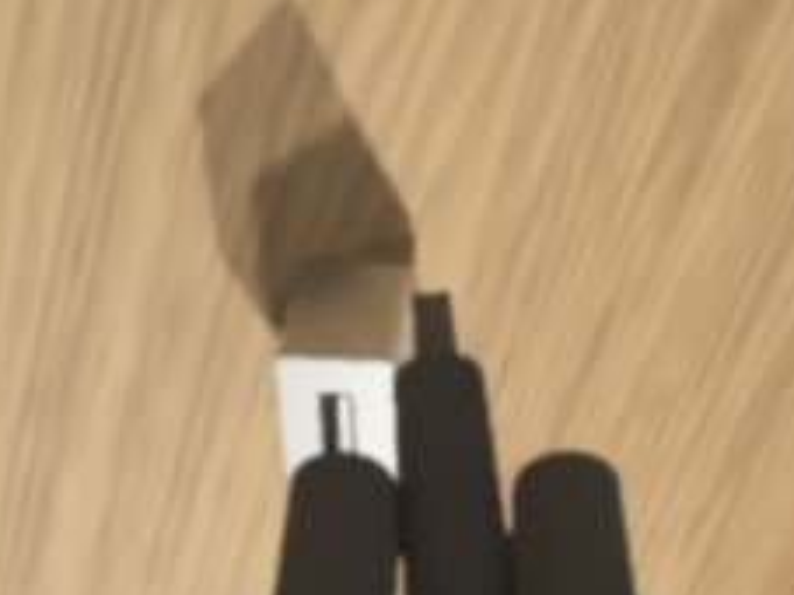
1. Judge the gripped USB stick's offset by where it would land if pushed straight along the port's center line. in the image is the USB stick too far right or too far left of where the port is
too far right
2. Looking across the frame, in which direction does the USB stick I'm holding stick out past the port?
To the right.
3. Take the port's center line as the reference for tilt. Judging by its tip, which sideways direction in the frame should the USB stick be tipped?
Right
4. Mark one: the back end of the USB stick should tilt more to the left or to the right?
left
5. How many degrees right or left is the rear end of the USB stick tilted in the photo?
8.4° right.
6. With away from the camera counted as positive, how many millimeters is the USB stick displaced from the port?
-26 mm
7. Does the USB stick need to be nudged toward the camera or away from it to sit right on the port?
Away from it
